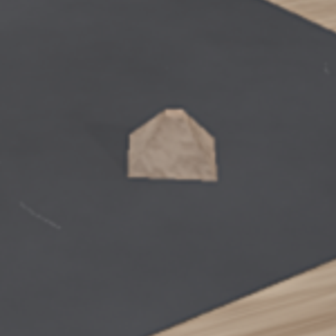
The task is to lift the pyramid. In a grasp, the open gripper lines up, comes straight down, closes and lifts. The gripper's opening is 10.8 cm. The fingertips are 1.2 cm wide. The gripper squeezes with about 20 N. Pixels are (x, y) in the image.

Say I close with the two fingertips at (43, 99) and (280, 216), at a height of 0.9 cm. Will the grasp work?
No.
